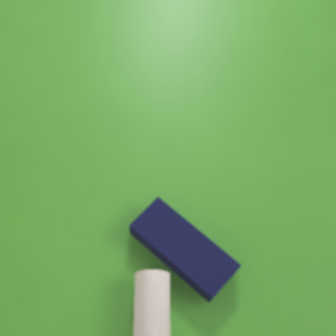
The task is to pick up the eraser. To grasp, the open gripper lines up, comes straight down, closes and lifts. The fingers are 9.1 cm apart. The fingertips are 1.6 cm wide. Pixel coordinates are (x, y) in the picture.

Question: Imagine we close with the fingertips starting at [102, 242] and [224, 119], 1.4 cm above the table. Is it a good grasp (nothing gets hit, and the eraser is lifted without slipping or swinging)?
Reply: No.
